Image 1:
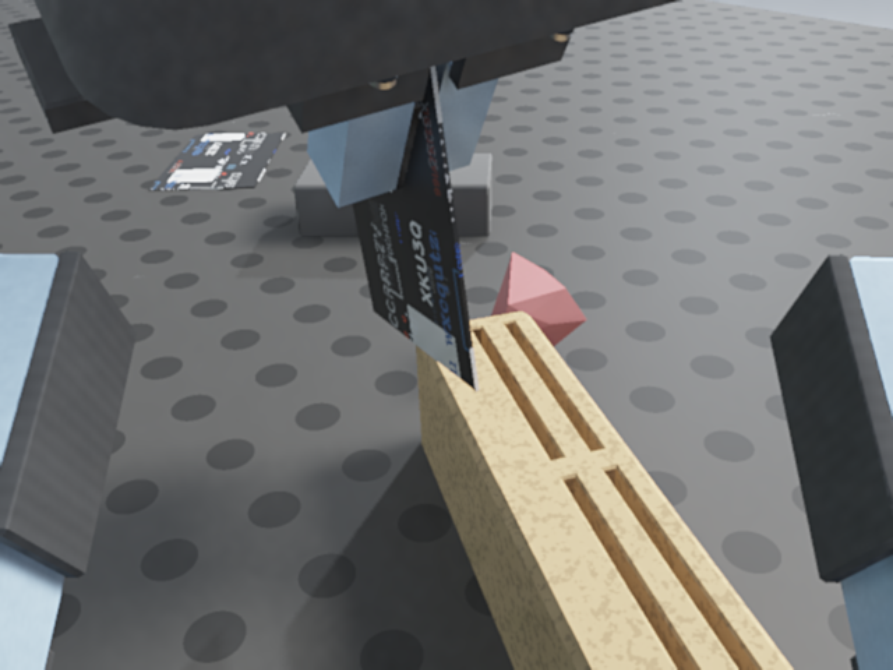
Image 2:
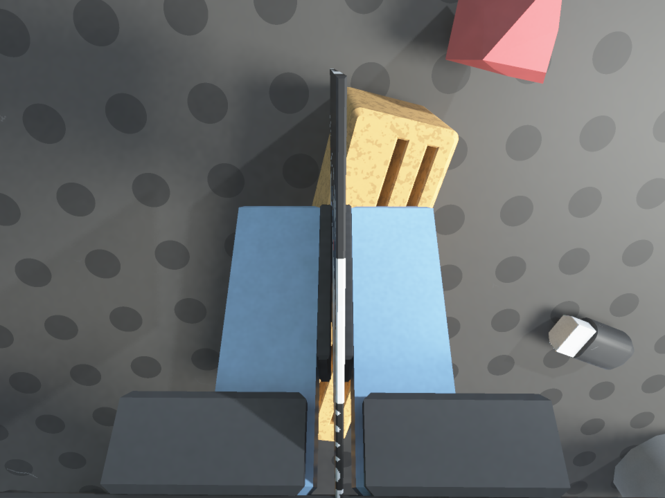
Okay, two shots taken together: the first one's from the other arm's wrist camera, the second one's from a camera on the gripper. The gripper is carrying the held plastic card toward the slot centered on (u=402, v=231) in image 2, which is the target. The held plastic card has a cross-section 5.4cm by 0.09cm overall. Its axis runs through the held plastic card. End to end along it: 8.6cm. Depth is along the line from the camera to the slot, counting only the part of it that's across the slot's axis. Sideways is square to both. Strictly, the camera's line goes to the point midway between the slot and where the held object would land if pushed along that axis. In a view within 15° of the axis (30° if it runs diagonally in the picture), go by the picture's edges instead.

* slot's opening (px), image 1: (547, 377)
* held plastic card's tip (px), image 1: (420, 347)
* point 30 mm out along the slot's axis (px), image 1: (552, 266)
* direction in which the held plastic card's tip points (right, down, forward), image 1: [0.13, 0.87, 0.47]
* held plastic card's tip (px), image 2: (331, 171)
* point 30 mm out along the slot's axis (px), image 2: (425, 283)
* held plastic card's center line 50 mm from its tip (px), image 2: (334, 234)
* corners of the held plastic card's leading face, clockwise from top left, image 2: (329, 74), (333, 74), (333, 255), (330, 255)
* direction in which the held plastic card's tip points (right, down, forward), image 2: [-0.01, -0.38, 0.92]
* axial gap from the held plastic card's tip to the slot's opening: 4.7 mm
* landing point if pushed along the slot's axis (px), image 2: (330, 166)
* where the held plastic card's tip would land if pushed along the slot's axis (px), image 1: (421, 363)
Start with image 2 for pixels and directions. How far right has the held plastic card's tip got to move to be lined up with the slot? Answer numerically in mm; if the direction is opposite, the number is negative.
13.5
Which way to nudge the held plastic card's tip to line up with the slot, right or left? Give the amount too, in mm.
right, 13.5 mm
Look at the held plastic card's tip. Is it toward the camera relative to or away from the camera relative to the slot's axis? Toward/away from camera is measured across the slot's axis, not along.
toward
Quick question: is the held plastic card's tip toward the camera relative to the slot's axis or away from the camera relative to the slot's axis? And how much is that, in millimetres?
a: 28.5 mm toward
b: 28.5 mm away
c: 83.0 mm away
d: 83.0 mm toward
a
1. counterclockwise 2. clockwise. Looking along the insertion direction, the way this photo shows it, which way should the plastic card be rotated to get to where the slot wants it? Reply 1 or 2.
2
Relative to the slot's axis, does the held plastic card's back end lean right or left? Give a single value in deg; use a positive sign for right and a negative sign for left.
-1
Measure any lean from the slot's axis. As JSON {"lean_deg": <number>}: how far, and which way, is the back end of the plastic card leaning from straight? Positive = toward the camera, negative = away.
{"lean_deg": 7}
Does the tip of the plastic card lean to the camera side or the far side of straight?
It leans to the far side, by 7°.
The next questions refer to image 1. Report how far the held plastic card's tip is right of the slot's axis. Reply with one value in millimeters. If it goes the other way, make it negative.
-30.8
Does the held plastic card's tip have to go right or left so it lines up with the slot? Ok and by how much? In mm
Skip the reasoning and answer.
right, 30.8 mm
